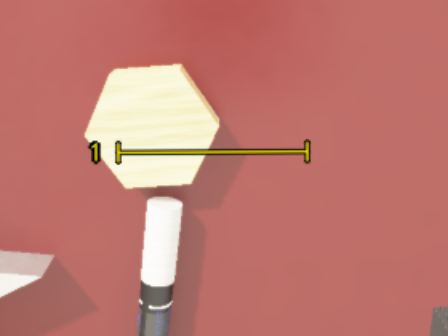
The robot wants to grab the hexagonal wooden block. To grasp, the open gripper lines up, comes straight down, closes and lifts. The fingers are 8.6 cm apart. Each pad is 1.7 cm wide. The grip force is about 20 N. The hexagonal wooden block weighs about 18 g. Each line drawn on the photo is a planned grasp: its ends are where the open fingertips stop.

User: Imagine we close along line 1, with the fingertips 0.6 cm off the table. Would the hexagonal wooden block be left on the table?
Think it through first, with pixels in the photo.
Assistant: Open fingertips: (118, 152) and (307, 151)
Way in: a finger hits the hexagonal wooden block at (116, 175).
Answer: Yes
